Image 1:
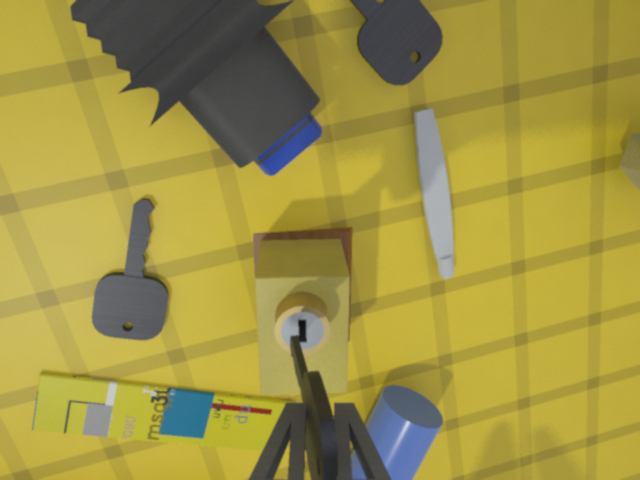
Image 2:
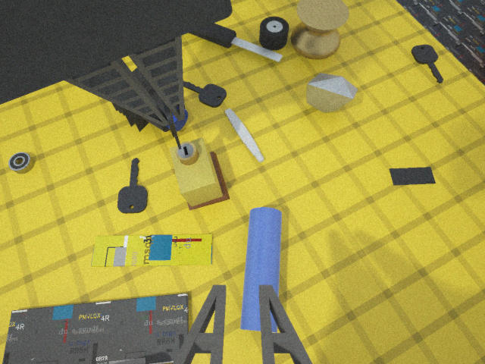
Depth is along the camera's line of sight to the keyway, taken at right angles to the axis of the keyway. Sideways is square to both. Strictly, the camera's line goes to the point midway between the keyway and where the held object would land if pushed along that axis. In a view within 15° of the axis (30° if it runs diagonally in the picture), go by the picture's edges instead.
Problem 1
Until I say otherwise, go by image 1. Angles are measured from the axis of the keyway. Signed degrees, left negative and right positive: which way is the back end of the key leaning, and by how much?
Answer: +7.5°
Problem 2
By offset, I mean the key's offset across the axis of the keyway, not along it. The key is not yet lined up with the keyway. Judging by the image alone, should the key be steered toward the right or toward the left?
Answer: Toward the right
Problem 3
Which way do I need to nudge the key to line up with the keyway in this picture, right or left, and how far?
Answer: Right, 3.0 mm
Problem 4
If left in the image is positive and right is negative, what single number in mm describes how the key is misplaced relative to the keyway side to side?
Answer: +3.0 mm
